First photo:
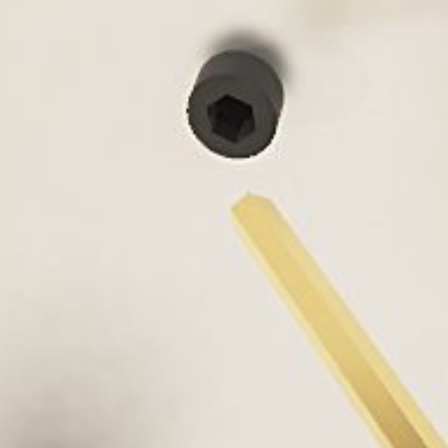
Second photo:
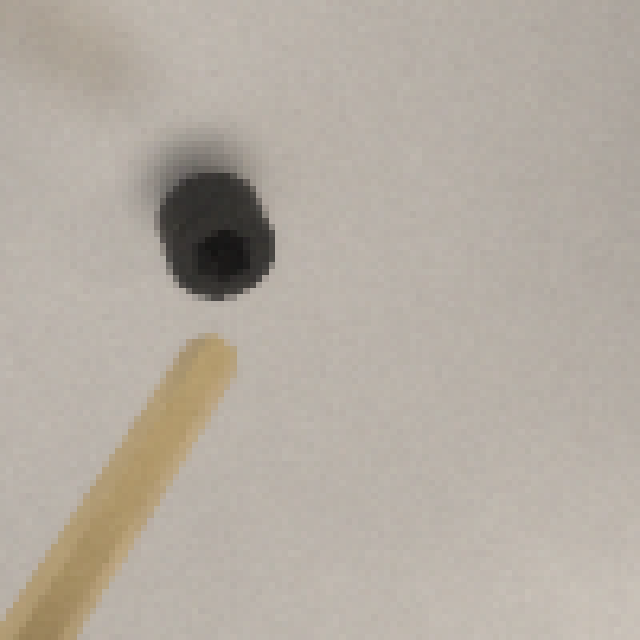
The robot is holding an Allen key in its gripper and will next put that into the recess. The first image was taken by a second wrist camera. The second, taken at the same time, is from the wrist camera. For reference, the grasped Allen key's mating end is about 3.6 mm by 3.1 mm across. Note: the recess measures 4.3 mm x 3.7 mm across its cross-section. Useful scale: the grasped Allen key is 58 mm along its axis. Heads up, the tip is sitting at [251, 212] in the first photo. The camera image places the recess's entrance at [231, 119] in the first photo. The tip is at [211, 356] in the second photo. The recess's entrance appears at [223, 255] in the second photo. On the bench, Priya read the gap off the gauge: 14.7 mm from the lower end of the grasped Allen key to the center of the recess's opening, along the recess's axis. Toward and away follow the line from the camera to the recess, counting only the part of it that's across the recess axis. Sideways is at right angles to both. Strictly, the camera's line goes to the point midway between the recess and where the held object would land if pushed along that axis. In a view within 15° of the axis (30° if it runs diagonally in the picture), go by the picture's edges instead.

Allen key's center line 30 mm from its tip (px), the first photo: [395, 420]
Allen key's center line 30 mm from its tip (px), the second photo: [53, 607]
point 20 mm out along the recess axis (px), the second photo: [280, 413]
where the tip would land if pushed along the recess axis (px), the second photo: [174, 243]
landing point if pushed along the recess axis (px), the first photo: [274, 131]
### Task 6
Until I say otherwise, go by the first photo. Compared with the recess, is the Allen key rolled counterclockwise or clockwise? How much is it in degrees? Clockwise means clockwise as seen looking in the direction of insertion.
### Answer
0 degrees
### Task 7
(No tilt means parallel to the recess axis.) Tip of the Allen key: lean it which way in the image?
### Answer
Right
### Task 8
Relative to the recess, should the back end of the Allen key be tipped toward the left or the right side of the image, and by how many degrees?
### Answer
Toward the left side, 24 degrees
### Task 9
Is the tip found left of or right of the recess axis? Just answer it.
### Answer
right
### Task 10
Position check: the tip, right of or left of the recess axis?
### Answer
right
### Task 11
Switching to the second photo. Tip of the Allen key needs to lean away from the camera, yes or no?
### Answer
No
